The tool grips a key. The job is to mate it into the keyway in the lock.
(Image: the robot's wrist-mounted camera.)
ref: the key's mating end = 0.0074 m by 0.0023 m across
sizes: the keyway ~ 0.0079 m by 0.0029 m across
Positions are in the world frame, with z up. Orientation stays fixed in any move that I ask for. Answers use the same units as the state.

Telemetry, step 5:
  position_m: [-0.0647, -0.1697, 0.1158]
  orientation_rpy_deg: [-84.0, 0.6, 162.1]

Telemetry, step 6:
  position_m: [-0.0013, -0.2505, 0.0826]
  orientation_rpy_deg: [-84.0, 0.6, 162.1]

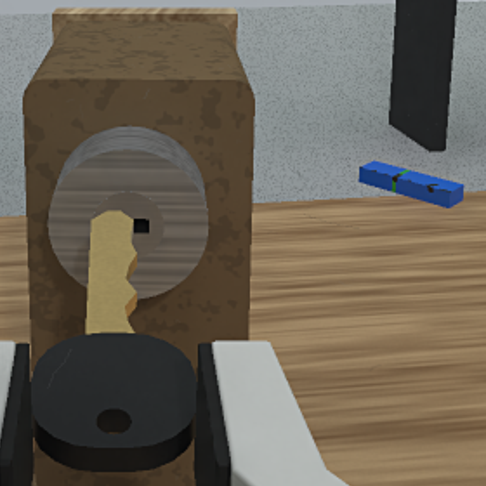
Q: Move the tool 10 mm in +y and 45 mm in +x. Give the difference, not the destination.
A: [0.0450, 0.0100, 0.0000]
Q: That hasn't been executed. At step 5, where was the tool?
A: [-0.0647, -0.1697, 0.1158]
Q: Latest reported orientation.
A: [-84.0, 0.6, 162.1]
